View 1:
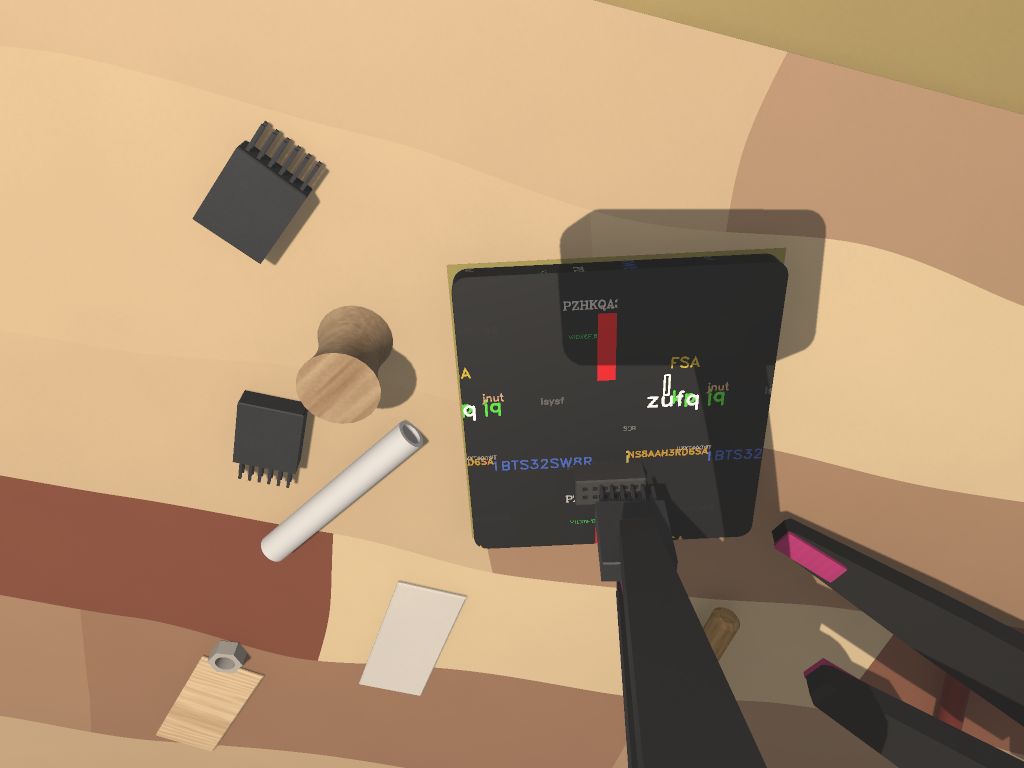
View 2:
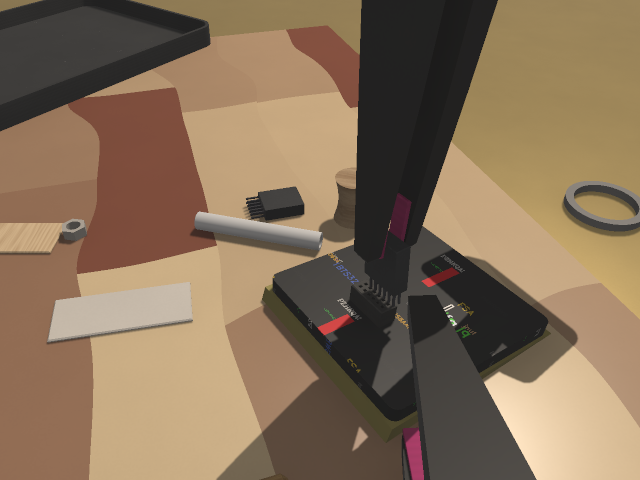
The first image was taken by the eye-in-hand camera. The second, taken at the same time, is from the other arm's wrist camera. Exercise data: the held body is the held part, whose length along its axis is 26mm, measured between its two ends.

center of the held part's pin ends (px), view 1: (626, 491)
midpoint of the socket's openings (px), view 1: (610, 492)
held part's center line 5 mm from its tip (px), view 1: (628, 505)
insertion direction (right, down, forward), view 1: [-0.02, -0.47, 0.88]
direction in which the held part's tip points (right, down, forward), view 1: [0.02, -0.56, 0.83]
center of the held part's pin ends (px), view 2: (384, 294)
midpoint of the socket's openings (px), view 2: (374, 294)
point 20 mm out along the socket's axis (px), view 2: (381, 251)
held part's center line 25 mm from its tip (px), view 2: (387, 240)
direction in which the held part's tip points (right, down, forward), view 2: [0.03, 0.80, 0.60]
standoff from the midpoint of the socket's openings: 2.0 mm
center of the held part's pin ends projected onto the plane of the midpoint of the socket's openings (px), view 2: (383, 299)
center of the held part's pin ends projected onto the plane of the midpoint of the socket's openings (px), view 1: (624, 486)
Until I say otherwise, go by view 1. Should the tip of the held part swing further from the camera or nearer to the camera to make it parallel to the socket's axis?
further
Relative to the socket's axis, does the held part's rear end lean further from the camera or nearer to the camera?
further
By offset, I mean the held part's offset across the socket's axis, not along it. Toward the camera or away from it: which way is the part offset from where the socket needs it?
Toward
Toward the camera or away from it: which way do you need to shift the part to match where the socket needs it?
Away
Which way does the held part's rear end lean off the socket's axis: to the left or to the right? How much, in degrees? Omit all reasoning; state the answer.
left, 4 degrees
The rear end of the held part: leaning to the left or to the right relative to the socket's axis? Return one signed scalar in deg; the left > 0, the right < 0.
4
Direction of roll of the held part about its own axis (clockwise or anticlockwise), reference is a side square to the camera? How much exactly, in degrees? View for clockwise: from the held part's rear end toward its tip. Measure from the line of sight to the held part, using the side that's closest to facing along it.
clockwise, 10 degrees
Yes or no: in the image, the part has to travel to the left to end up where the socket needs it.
Yes
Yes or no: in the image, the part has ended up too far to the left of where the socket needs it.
No
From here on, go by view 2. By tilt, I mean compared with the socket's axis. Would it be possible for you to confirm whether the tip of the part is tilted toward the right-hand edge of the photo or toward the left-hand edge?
It is tilted toward the right-hand edge.
